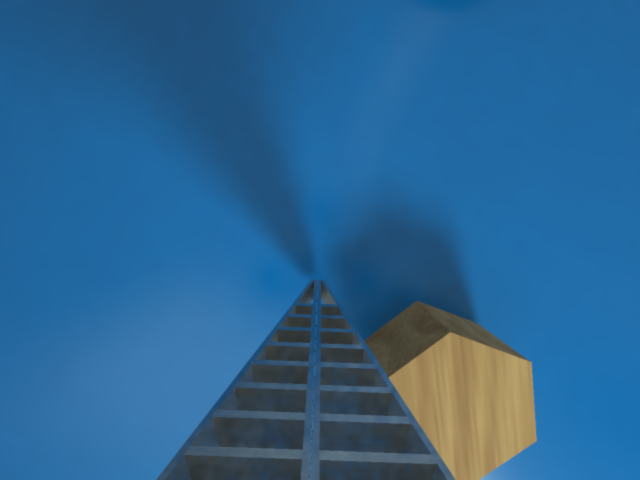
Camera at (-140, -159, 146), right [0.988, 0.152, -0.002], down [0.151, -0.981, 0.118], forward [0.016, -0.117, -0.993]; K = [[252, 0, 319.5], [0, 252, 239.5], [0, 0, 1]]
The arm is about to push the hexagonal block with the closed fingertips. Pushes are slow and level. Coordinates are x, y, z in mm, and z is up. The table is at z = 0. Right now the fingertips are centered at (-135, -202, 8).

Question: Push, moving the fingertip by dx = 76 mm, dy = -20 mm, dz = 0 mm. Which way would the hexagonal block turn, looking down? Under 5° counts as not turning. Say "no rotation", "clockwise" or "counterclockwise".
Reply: clockwise

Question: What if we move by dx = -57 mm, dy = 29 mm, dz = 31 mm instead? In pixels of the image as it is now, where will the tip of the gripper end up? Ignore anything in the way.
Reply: (195, 225)
